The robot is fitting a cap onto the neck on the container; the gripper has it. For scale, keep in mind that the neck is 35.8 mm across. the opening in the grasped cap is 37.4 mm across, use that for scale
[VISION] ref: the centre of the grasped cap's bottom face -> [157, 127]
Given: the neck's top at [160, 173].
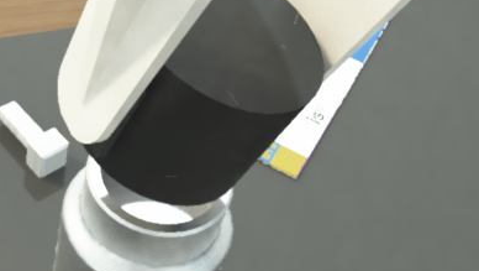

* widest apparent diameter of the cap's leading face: 189 px
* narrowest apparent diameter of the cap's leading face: 128 px
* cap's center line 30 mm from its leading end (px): [225, 31]
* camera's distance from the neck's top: 19.3 cm
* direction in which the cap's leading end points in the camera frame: [-0.32, 0.55, 0.77]
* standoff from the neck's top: 18 mm
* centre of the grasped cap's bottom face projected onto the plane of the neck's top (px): [144, 178]
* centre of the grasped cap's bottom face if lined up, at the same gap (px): [175, 122]

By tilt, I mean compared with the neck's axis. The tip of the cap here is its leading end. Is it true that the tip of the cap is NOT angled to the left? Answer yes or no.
no

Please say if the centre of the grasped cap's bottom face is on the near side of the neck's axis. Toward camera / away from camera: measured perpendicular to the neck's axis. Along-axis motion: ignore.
yes

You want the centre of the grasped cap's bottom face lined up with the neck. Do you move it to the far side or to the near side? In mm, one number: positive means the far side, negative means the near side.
3
